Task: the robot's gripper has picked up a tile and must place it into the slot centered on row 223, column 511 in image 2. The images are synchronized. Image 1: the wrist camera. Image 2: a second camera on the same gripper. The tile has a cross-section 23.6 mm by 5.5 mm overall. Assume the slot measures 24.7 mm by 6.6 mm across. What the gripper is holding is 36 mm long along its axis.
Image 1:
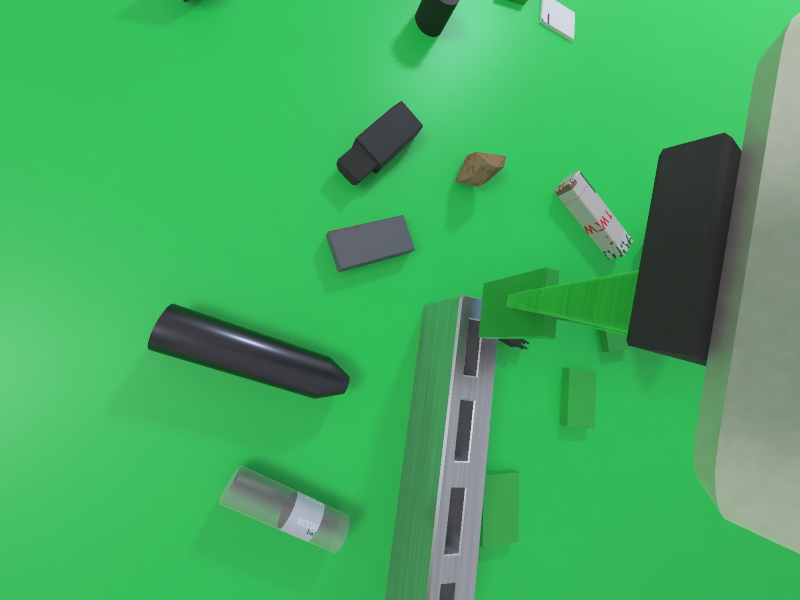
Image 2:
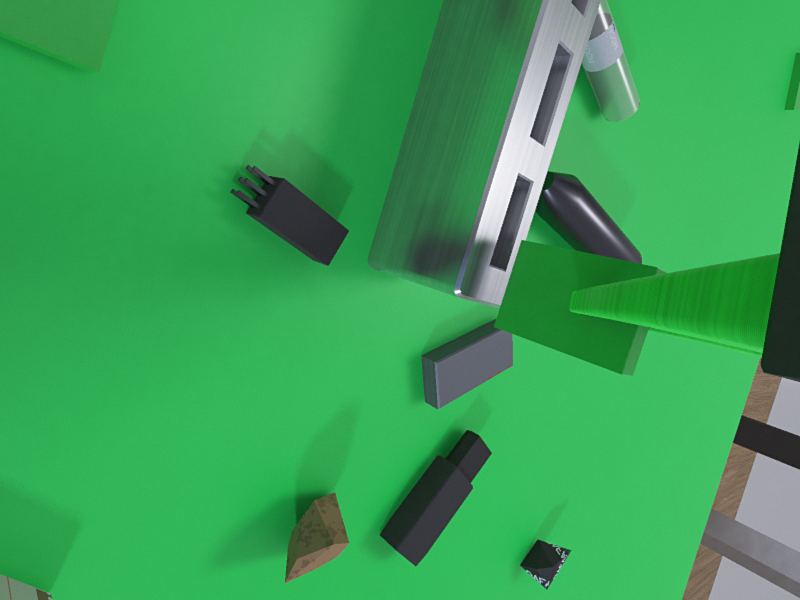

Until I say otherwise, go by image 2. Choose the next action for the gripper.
Shift the tile 16 mm toward the top of the picture and 2 mm further from the camera. Then push it straight in.
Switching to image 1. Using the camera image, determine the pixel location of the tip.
(486, 311)
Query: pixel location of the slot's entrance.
(473, 347)
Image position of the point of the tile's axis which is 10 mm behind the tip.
(501, 309)
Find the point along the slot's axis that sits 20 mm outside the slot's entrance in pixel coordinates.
(502, 348)
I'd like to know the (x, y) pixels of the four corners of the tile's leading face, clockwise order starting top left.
(483, 283), (493, 286), (488, 339), (478, 337)
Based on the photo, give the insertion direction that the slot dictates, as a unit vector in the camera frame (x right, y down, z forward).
[-0.37, 0.11, 0.92]
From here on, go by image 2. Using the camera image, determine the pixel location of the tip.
(513, 285)
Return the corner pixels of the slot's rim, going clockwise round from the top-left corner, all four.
(518, 174), (532, 182), (505, 269), (490, 264)
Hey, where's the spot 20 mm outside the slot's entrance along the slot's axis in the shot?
(577, 234)
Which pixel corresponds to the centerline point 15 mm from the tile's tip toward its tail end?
(562, 299)
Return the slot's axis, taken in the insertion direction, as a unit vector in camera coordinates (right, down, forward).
[-0.64, -0.24, 0.73]
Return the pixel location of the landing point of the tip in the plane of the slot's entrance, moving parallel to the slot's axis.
(493, 279)
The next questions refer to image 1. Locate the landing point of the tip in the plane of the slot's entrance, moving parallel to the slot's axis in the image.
(477, 312)
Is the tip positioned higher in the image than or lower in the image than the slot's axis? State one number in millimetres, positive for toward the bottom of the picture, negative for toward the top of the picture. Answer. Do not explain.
-16
